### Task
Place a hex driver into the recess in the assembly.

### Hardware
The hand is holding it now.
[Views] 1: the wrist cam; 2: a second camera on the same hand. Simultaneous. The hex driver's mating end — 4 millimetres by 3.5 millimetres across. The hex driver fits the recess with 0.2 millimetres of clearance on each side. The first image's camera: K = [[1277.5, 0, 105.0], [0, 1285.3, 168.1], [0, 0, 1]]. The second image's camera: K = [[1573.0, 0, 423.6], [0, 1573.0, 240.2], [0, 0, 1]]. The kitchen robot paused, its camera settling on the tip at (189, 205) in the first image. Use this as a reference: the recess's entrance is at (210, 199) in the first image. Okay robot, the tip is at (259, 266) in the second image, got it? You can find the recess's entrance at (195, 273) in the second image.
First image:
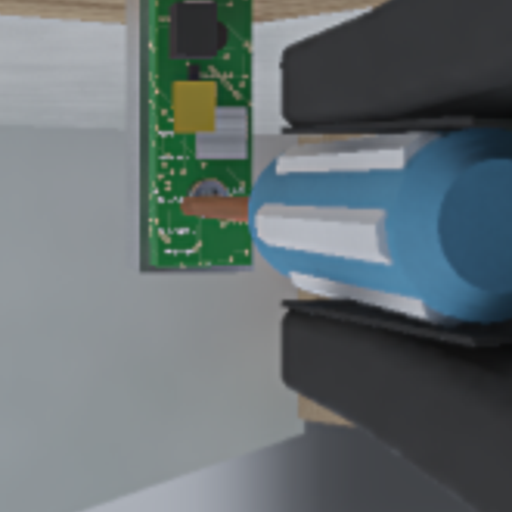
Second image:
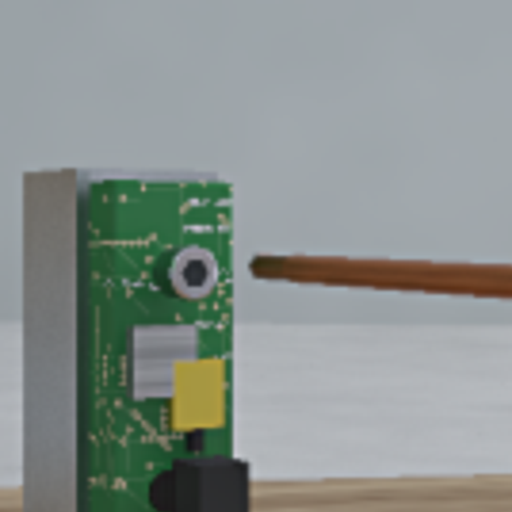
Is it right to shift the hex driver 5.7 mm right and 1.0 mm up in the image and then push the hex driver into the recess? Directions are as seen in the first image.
Yes. It's already straight, so go ahead.
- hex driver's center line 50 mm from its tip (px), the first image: (263, 210)
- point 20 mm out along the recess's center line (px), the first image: (233, 201)
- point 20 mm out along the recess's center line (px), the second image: (266, 275)
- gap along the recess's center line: 8.5 mm
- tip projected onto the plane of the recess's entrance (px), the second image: (230, 266)
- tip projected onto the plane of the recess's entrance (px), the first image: (181, 204)
